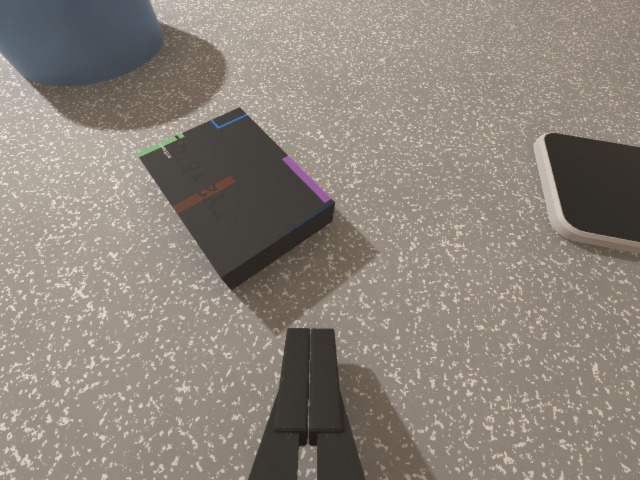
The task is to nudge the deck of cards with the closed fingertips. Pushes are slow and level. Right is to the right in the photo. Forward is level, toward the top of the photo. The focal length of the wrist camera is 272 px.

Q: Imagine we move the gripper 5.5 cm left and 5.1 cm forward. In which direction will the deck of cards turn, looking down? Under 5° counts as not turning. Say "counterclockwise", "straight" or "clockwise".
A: clockwise
